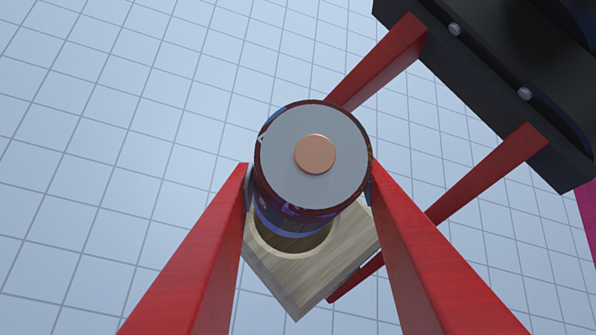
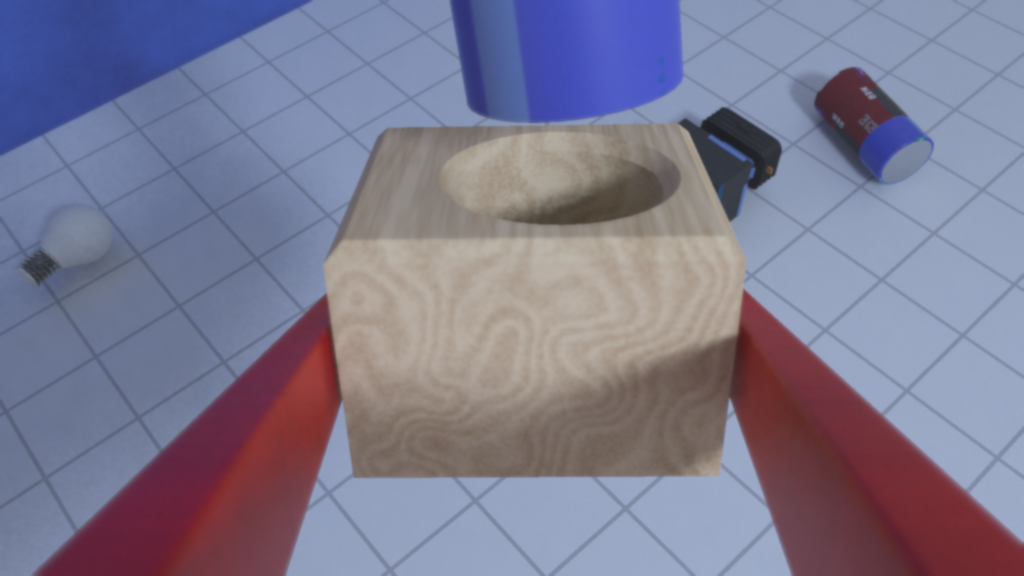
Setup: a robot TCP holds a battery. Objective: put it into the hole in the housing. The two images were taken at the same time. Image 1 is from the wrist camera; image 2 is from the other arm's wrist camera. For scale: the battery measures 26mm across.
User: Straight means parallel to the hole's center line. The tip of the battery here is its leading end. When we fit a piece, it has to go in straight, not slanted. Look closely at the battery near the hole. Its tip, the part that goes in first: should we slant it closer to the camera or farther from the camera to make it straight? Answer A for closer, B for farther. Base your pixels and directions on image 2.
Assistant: B

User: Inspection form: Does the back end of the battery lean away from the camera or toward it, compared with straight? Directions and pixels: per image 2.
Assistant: The back end leans 2° away from the camera.

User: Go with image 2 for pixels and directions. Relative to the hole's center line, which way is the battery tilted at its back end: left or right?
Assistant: Left

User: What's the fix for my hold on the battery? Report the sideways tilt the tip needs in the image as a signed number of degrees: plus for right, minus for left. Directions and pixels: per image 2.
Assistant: -7°

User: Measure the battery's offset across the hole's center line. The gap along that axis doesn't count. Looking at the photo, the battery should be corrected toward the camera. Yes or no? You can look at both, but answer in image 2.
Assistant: No

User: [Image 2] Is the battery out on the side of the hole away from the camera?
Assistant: No

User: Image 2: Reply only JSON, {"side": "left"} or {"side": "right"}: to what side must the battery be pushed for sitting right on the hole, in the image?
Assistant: {"side": "left"}

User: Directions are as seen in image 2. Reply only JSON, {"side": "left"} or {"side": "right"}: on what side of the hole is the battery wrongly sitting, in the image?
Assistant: {"side": "right"}
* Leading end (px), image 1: (294, 195)
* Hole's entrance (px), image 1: (293, 212)
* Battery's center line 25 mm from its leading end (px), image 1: (302, 179)
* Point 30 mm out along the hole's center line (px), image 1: (297, 184)
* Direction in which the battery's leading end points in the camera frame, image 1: [-0.09, 0.23, 0.97]
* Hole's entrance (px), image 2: (559, 173)
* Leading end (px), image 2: (574, 89)
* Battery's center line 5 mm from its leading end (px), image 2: (569, 47)
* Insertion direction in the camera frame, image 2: [0.02, 0.87, 0.49]
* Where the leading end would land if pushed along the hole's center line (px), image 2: (572, 176)
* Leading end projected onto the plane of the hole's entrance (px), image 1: (293, 205)
